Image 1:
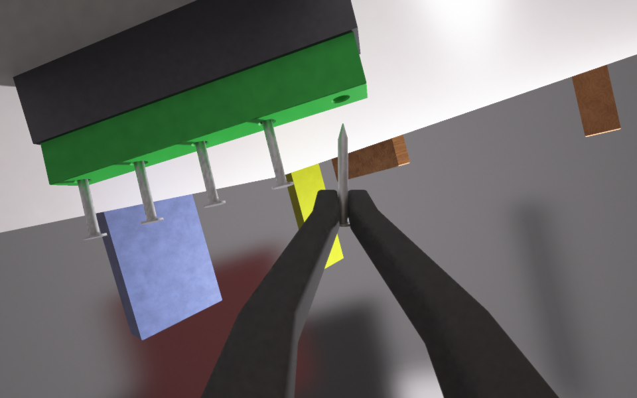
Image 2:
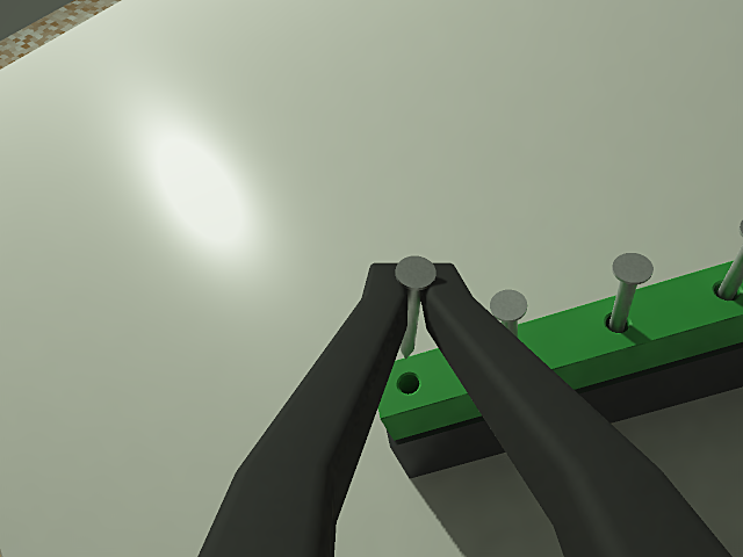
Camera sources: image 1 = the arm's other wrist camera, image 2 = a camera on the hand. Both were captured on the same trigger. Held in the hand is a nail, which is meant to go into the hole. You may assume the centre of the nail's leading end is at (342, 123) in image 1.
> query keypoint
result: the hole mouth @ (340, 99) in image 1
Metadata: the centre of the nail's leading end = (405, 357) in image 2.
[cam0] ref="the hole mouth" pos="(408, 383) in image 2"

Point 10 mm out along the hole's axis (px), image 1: (346, 121)
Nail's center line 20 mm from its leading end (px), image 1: (343, 168)
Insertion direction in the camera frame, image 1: [-0.24, -0.97, 0.03]
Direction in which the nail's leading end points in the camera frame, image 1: [0.00, -1.00, 0.02]
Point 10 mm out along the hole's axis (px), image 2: (402, 370)
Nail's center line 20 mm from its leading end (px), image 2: (409, 325)
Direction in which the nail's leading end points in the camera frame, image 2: [0.00, 0.59, 0.81]
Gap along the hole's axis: 9.3 mm
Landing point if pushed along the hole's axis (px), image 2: (411, 370)
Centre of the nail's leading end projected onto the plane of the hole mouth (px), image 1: (337, 103)
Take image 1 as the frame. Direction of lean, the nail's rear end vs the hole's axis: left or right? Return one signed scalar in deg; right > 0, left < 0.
-14
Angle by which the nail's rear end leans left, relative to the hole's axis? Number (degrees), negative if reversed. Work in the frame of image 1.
14
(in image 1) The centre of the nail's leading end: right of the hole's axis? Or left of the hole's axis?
Left
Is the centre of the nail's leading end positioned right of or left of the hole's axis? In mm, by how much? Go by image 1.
1.7 mm left
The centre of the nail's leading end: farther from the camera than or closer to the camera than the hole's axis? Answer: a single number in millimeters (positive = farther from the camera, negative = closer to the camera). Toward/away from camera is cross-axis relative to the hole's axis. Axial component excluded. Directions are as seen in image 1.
4.4
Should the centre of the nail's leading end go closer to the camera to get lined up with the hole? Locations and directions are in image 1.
Yes
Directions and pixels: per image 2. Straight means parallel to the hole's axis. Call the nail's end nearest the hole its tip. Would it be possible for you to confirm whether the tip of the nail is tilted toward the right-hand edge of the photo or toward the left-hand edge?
It is tilted toward the left-hand edge.
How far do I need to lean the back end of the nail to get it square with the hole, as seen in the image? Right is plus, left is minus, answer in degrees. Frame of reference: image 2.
-13°
